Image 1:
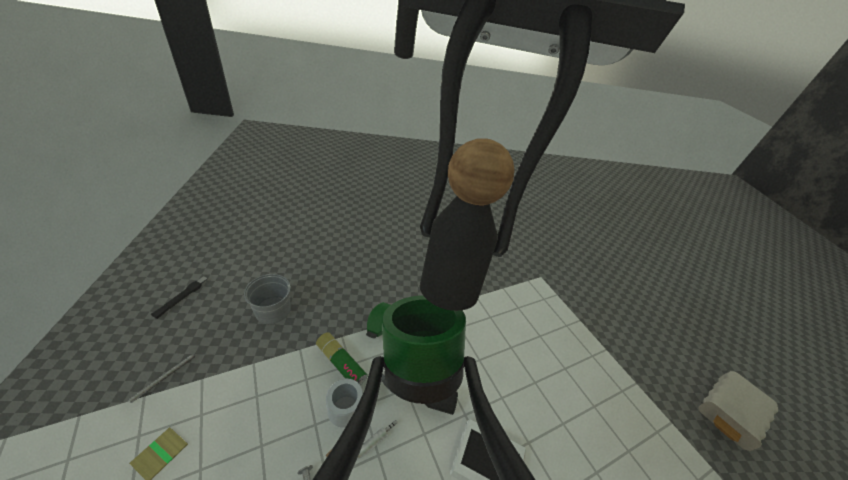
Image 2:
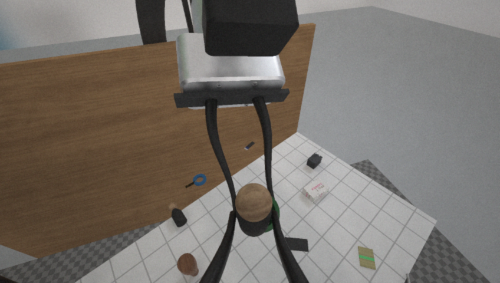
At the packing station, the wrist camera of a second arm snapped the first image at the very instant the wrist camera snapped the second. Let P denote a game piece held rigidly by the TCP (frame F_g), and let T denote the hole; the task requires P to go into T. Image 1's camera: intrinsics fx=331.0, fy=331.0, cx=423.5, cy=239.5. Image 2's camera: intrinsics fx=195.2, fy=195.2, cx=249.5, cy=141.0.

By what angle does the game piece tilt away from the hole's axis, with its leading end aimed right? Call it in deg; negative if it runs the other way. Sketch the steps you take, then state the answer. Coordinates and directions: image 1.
Leading end at [448, 291]
50 mm back along its center line: [485, 155]
If it were straight, that would be at [453, 148]
The difference has a component of 30.3 px right
At about 3.38 px/mm, that's 30.3 / 3.38 = 9.0 mm
Its tail end leans asin(9.0 / 50) = 10° that way, so its leading end points left
Final answer: -10
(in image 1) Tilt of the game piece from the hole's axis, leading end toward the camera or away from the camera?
away
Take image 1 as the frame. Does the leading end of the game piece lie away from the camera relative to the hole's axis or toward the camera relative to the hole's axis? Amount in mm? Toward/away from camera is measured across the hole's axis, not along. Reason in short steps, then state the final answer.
Image 1: leading end at [448, 291], hole at [424, 316]
Image 2: leading end at [253, 220], hole at [261, 211]
Let g be the gap along the axis, d the offset away from image 1's camera, and s the offset to the right in image 1
s ≈ 8.7 mm
In image 1 it looks 8.9 mm out along the axis: 0.83 g + 0.56 d - 0.02 s = 8.9
In image 2 it looks 2.5 mm across the axis (down is positive): 0.94 d - 0.33 s = 2.5
Solving: g = 7.1 mm, d = 5.7 mm
Final answer: away, 5.7 mm
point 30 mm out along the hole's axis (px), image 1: [424, 237]
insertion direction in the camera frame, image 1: [0.00, 0.93, 0.36]
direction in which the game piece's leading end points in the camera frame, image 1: [-0.17, 0.86, 0.49]
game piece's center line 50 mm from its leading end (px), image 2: [253, 198]
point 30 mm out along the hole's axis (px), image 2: [272, 204]
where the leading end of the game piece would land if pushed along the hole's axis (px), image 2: [251, 221]
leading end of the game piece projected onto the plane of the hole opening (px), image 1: [448, 308]
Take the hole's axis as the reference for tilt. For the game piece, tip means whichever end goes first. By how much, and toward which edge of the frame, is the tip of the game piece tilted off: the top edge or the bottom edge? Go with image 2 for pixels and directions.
6° toward the bottom edge
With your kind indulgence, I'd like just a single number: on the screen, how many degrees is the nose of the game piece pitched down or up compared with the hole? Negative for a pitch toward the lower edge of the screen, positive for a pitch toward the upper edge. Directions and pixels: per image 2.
-6°
